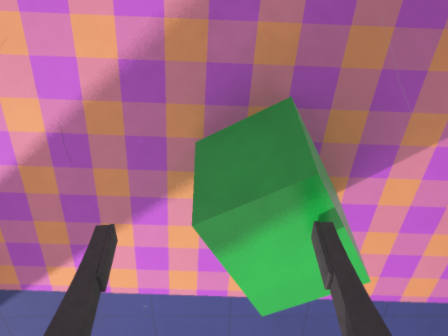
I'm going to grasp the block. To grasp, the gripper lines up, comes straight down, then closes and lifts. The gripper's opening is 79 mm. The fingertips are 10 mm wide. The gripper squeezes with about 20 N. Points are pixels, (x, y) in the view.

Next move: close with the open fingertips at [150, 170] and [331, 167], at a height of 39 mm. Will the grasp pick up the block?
No
